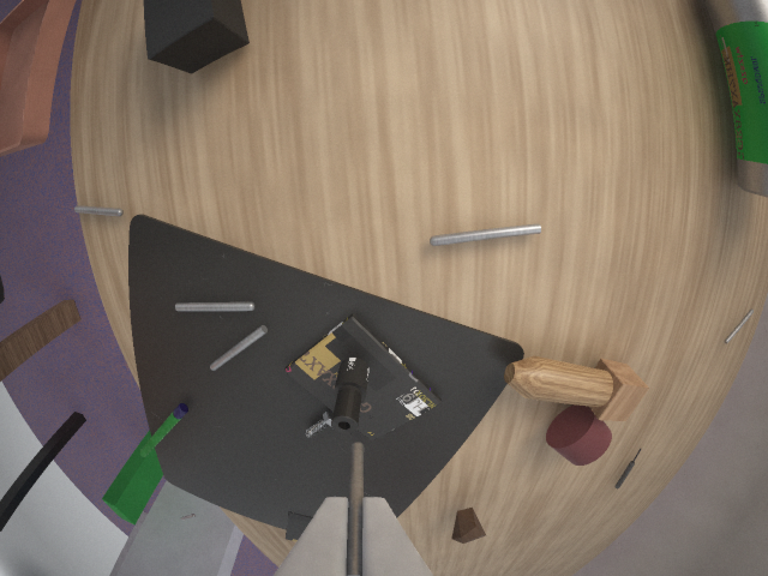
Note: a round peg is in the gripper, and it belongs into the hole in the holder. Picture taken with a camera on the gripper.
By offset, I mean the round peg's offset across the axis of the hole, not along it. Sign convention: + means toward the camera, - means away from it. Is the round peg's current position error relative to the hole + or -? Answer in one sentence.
The error is +.
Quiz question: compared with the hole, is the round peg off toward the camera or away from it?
Toward it
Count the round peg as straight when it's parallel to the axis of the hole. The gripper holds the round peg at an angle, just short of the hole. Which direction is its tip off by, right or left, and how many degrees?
Left, 4 degrees
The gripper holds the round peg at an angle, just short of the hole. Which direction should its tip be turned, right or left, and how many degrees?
Right, 4 degrees
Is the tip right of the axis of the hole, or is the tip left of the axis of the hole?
Right
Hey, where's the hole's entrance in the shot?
(344, 425)
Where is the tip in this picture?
(357, 442)
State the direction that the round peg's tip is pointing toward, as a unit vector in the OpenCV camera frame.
[-0.04, -0.39, 0.92]
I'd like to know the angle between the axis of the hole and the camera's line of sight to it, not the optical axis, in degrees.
48
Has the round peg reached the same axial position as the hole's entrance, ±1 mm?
No
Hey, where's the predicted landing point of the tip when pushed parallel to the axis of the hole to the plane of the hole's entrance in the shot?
(360, 420)
